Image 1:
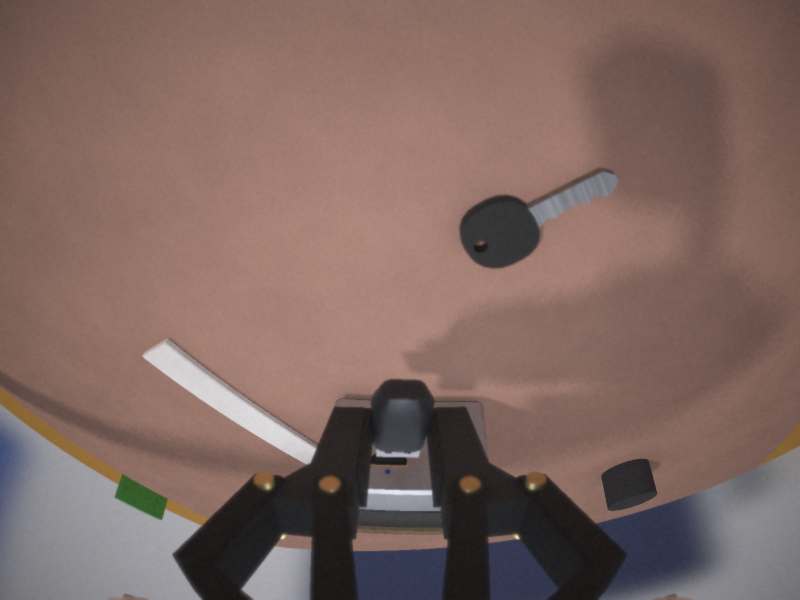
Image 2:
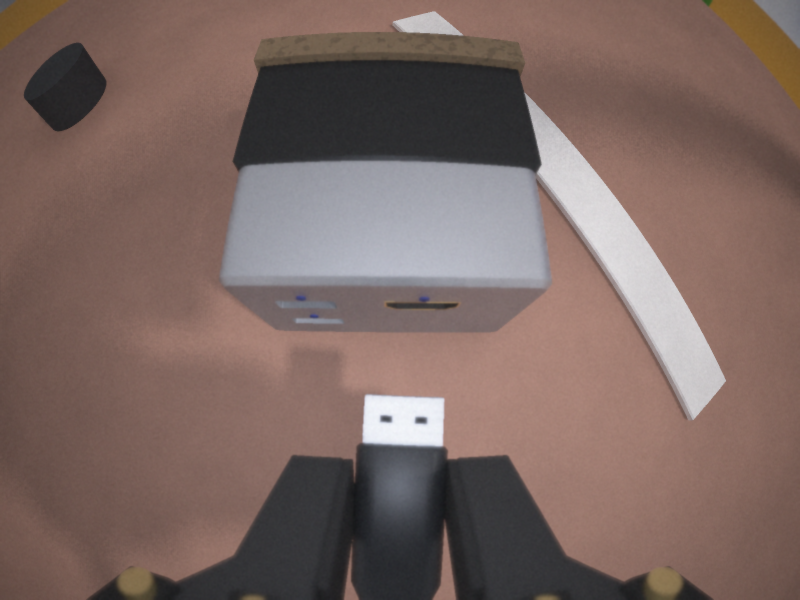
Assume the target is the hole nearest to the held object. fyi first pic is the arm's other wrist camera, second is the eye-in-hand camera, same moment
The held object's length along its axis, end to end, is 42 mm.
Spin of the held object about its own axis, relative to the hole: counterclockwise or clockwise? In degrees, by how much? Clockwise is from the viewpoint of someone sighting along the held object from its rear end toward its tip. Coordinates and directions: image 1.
2° counterclockwise

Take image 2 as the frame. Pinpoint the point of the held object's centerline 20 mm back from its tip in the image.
(399, 503)

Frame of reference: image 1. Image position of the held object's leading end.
(397, 451)

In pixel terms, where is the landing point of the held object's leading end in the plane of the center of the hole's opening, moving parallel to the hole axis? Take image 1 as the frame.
(397, 470)

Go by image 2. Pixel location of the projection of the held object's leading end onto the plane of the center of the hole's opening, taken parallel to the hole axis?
(404, 299)

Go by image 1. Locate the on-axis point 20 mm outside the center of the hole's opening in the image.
(386, 437)

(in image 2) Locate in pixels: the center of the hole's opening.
(421, 305)

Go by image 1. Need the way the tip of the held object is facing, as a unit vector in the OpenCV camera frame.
[-0.04, 0.69, 0.72]

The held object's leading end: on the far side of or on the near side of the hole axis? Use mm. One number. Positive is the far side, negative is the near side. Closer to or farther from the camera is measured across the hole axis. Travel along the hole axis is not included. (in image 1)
-4.9

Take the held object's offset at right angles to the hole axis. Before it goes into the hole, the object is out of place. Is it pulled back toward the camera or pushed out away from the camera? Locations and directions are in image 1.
Pulled back

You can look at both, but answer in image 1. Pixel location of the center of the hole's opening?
(388, 459)

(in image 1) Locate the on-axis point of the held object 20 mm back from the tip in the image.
(400, 426)

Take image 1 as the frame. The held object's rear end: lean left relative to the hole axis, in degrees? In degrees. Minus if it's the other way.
-2

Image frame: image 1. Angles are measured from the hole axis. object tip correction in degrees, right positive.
2

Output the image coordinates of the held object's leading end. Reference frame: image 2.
(404, 396)

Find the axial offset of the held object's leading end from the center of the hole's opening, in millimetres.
18.7

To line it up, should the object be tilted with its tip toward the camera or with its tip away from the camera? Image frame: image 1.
Tilt it 2° with its tip toward the camera.

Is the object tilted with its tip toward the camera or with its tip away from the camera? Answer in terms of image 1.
It's tilted 2° with its tip away from the camera.

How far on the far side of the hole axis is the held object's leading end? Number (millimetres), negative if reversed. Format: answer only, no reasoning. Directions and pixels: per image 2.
-4.8

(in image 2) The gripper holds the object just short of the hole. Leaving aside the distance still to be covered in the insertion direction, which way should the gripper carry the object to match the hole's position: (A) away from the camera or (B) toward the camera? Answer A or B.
A

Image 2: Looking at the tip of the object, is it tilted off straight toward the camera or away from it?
Away

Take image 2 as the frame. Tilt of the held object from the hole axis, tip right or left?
right

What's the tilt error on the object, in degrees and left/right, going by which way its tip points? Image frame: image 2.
2° right
